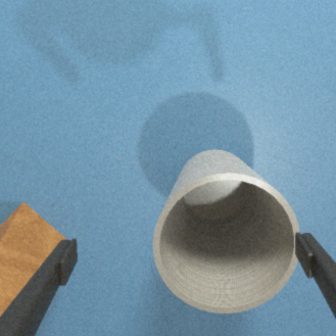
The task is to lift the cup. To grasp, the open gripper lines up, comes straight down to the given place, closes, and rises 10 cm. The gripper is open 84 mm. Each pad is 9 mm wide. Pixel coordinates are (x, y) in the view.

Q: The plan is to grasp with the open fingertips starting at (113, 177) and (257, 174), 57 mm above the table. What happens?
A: A finger hits the cup on the way in.
